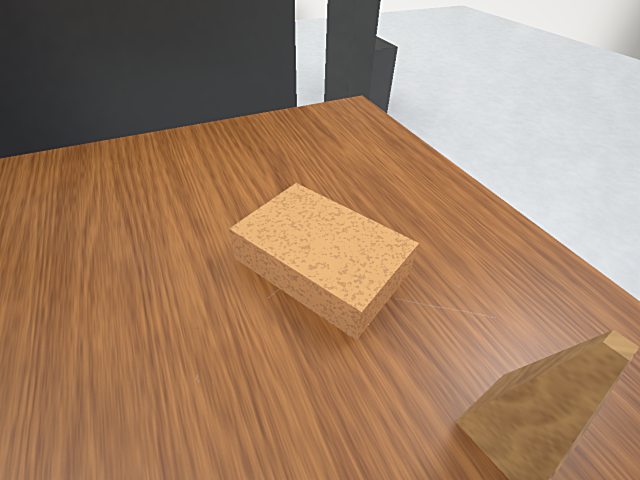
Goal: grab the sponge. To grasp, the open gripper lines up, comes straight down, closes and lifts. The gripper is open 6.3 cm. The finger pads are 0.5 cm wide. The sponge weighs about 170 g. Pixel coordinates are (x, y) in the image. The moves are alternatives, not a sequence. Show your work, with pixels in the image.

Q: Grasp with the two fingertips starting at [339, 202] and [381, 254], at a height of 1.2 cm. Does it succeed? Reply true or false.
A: Way in: a finger hits the sponge at [383, 238].
Answer: false

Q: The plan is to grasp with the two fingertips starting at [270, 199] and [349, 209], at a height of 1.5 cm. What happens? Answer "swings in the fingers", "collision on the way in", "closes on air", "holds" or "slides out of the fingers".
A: Way in: clear.
The fingers overlap it by 1.4 cm from their tips.
They meet a corner or a slope.
That's too steep for friction to hold.
Answer: slides out of the fingers
